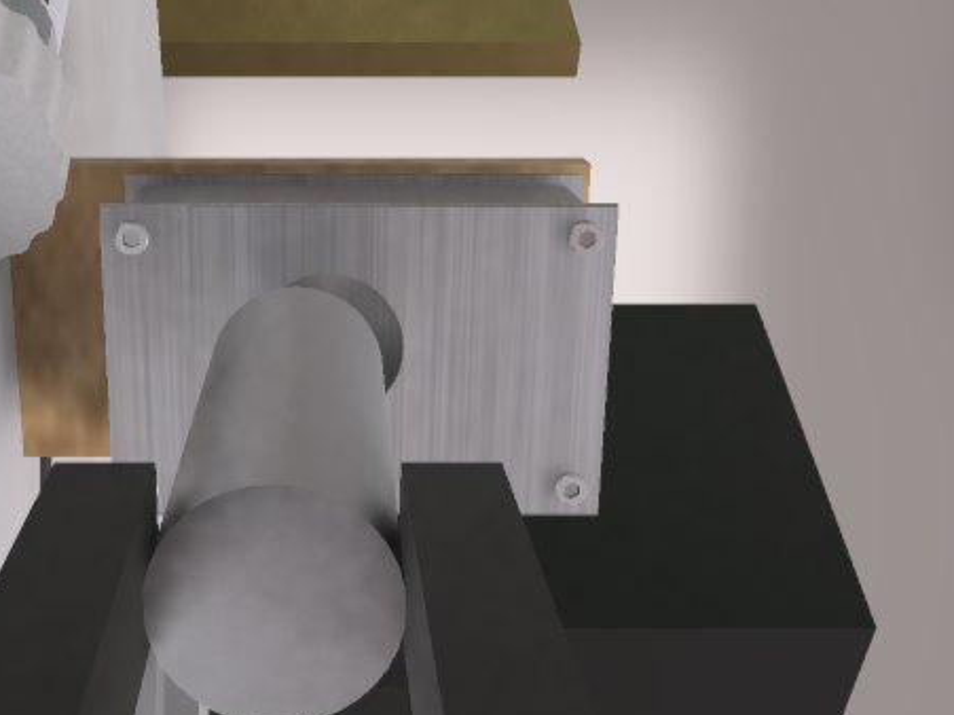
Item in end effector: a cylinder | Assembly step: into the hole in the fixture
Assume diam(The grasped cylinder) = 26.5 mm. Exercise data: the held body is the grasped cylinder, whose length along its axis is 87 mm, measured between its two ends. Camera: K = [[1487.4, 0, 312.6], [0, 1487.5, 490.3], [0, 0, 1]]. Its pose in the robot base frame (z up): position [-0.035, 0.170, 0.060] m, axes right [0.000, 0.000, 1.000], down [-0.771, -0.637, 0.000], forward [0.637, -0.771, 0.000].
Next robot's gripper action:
Shift the cylinder 0.5 cm right and 0.5 cm down in the image. Then slide it straight in.
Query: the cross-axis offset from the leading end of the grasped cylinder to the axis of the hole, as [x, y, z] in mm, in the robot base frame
[-2.5, -4.2, 5.1]
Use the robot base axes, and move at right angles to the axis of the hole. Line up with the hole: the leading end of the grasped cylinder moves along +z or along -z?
+z
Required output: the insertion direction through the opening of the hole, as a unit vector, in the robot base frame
[0.86, -0.51, 0.00]
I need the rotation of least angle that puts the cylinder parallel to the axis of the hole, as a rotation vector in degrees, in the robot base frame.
[0, 1, 0]
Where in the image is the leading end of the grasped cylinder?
[297, 371]
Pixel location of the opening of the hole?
[327, 348]
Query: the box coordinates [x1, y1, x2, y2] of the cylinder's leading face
[212, 287, 381, 451]
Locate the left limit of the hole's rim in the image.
[252, 348]
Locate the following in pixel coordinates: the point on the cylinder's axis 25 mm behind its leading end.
[292, 420]
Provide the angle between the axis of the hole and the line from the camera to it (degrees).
15
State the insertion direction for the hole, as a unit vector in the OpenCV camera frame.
[0.00, -0.34, 0.94]
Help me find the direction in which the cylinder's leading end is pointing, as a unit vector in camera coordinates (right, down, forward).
[0.02, -0.35, 0.94]
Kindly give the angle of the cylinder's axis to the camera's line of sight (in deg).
16
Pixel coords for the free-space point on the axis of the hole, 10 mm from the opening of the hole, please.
[328, 363]
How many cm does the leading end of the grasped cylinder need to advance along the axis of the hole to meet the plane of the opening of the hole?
Can't tell exactly from nearly end-on: about 2.7 to 5.5 cm. A look from the side would help.
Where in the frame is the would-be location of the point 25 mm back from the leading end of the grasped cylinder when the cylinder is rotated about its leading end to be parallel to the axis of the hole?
[295, 419]
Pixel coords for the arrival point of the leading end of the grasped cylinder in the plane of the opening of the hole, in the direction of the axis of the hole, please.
[298, 321]
